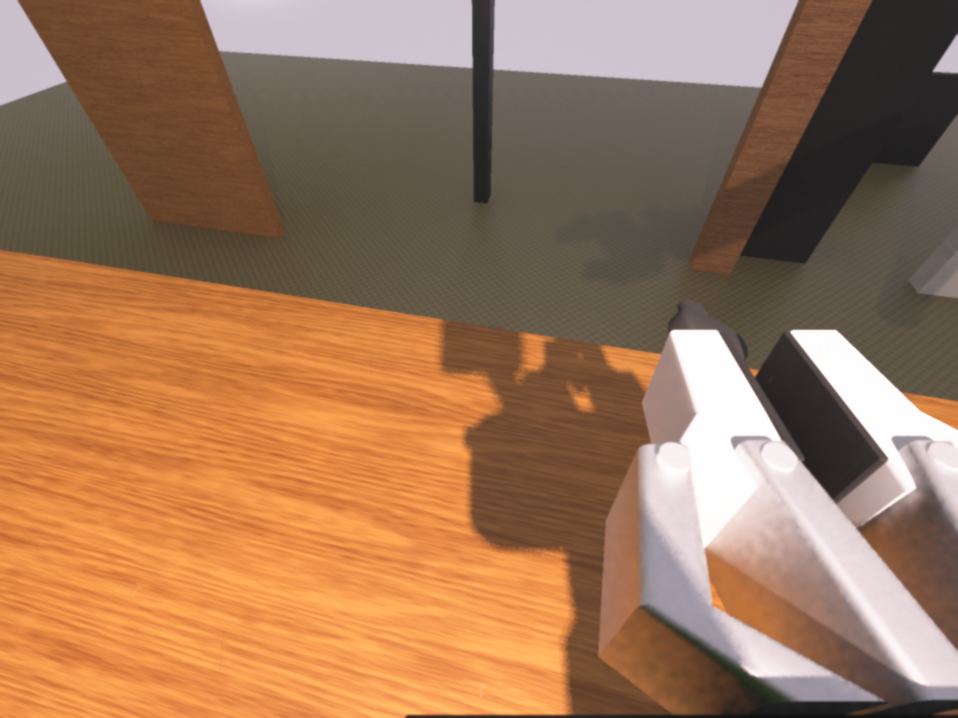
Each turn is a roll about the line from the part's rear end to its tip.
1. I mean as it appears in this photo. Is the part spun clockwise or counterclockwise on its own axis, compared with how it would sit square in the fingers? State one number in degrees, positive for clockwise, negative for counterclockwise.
25
